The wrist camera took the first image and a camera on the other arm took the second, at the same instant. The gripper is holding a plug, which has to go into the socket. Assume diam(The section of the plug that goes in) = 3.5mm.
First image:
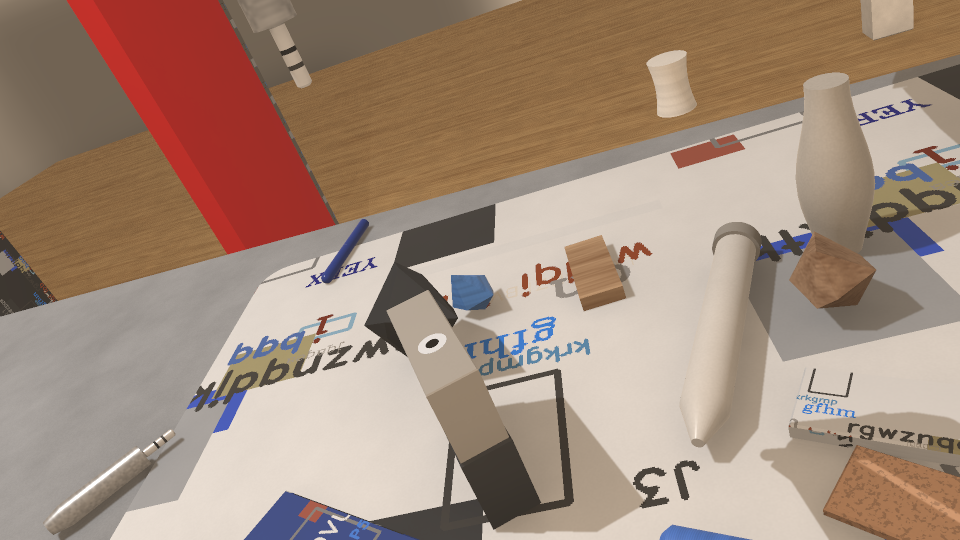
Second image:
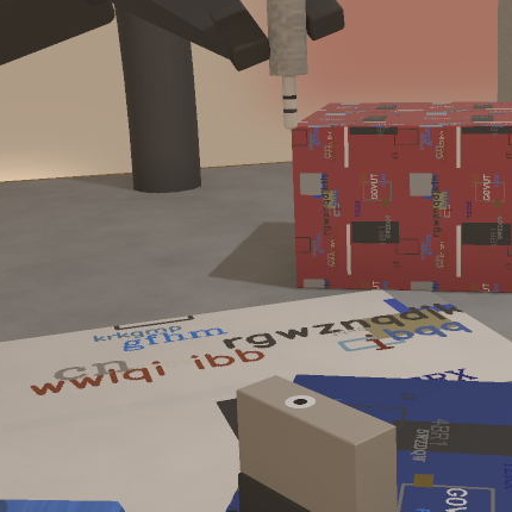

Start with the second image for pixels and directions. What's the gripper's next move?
It's lined up and straight, so slide it straight in.
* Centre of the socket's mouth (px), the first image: (432, 343)
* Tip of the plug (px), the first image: (305, 85)
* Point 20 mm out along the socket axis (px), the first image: (404, 286)
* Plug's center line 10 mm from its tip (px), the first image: (284, 42)
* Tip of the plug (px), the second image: (290, 128)
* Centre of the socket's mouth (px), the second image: (300, 401)
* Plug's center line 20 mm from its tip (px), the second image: (287, 51)
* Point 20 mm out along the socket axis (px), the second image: (297, 332)
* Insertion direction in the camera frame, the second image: [0.02, 0.98, 0.18]
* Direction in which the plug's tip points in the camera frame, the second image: [0.03, 0.98, 0.18]
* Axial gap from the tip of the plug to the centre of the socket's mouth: 76.0 mm
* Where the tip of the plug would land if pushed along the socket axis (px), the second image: (300, 401)
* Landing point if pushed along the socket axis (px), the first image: (432, 343)
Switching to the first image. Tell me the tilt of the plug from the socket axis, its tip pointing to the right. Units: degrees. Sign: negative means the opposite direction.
0
